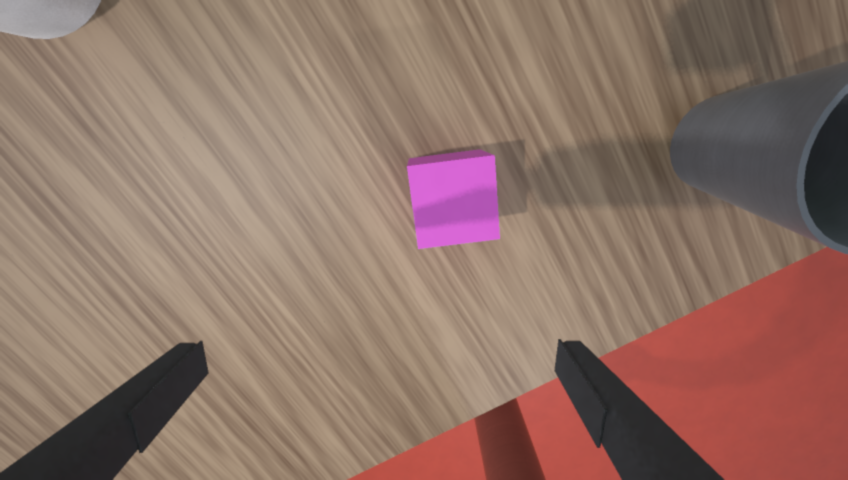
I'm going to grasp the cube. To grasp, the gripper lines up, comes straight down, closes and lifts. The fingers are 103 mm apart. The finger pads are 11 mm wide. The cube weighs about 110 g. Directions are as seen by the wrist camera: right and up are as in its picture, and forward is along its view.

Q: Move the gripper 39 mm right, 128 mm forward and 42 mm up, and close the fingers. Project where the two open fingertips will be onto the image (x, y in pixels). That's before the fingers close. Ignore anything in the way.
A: (384, 227) and (546, 228)

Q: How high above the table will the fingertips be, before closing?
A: 31 mm

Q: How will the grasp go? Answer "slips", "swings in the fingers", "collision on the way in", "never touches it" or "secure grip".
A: secure grip

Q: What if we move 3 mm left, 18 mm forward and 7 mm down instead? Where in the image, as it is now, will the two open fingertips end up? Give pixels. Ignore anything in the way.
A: (226, 361) and (527, 359)

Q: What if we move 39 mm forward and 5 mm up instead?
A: (263, 312) and (521, 311)

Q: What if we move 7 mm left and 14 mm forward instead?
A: (209, 343) and (519, 341)
